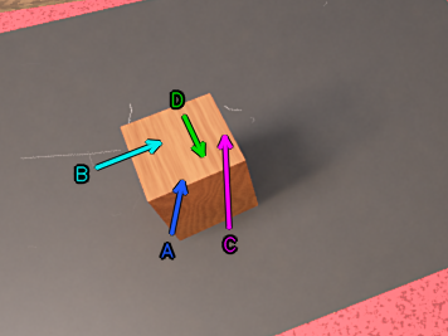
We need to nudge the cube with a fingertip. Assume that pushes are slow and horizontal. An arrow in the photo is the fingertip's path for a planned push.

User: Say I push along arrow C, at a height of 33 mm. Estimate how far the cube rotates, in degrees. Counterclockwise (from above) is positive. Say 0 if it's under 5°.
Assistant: 33
